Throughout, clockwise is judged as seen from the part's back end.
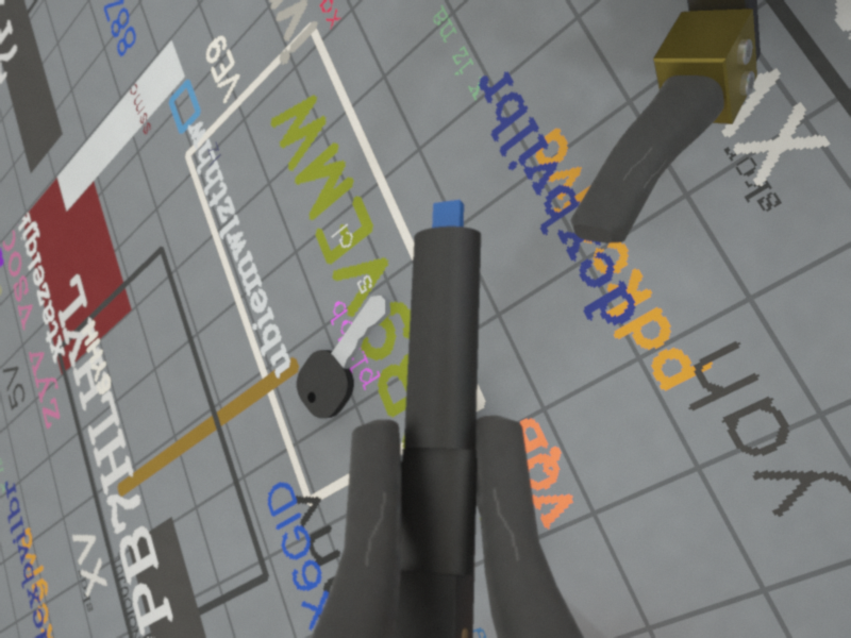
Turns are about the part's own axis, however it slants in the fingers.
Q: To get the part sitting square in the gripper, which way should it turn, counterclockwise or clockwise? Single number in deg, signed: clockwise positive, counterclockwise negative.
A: +23
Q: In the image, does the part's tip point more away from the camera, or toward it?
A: away
